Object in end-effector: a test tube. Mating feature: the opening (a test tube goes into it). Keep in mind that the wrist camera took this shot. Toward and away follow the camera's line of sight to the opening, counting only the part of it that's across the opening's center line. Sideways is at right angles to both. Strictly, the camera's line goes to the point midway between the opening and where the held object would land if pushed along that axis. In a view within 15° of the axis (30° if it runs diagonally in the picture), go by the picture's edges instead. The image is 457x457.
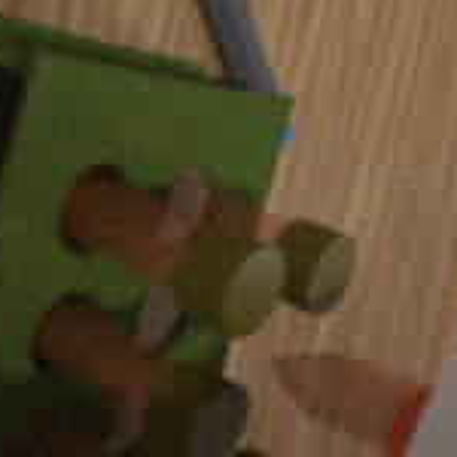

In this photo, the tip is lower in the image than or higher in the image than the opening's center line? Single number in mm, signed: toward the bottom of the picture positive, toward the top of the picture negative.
-3

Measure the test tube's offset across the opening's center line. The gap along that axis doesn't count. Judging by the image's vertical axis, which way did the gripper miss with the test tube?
Up

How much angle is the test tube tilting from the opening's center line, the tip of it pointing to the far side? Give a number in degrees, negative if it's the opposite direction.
10.4

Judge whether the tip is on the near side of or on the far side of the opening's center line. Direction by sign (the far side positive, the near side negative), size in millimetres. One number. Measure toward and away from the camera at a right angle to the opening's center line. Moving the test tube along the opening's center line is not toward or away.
-6
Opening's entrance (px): (158, 321)
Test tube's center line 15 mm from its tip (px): (364, 401)
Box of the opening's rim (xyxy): [129, 284, 186, 358]
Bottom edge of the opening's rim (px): (138, 356)
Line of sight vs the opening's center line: 57.8 deg
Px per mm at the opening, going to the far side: 3.5
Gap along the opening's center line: 23 mm
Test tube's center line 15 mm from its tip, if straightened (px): (371, 405)
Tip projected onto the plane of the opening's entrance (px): (149, 297)
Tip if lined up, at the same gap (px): (282, 386)
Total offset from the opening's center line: 6 mm
